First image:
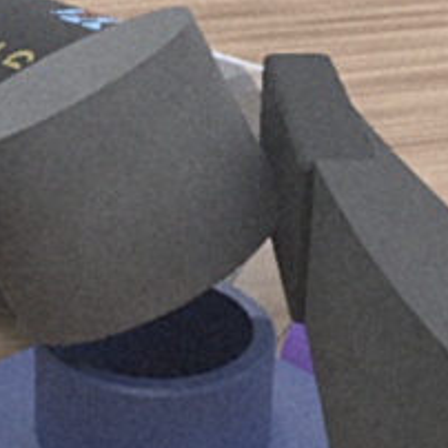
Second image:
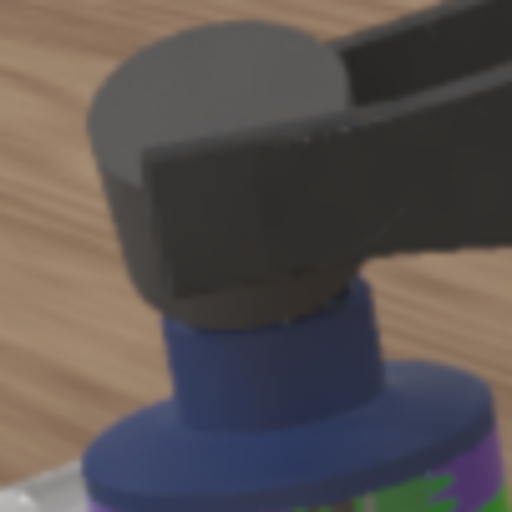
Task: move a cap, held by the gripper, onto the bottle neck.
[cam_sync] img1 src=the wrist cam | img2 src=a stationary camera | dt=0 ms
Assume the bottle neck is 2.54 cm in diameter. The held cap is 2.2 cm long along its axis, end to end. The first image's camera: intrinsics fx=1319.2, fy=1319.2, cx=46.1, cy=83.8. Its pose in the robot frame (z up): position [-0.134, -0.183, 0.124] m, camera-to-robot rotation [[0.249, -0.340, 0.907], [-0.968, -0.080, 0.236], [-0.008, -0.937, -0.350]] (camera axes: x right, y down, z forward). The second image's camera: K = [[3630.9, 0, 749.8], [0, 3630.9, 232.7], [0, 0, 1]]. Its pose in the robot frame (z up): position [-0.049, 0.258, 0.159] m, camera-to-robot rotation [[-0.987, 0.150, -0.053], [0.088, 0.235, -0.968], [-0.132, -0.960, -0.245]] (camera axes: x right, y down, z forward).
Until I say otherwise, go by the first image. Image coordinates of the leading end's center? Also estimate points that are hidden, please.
x=153, y=260
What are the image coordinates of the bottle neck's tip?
x=154, y=323
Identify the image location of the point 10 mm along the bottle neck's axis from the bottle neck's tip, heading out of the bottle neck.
x=156, y=238
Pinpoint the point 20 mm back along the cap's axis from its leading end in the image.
x=63, y=92
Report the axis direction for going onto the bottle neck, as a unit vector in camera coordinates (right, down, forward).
[0.01, 0.94, 0.35]
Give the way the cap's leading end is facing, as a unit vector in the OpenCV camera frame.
[0.47, 0.87, 0.18]
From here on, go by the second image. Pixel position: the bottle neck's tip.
x=265, y=299
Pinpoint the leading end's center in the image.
x=252, y=241
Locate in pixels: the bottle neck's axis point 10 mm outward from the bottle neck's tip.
x=251, y=218
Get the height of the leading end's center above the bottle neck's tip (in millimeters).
7.2 mm
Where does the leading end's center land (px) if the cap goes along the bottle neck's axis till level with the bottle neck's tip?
x=262, y=300
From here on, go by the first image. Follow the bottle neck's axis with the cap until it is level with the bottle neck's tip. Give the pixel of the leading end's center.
x=151, y=321
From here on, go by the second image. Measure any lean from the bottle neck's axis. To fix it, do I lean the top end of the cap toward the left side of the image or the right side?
Right side
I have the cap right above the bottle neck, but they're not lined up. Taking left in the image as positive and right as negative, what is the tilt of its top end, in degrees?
3°
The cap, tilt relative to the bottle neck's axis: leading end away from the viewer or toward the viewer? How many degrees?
Away, 28°
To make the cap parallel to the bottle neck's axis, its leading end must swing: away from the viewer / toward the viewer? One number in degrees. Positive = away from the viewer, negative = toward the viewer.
-28
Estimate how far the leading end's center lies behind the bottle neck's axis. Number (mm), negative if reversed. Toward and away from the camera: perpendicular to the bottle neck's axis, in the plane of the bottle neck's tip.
-0.3
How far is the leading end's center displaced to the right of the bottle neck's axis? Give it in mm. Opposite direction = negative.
-0.4
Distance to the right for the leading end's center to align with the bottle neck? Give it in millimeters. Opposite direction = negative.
0.4
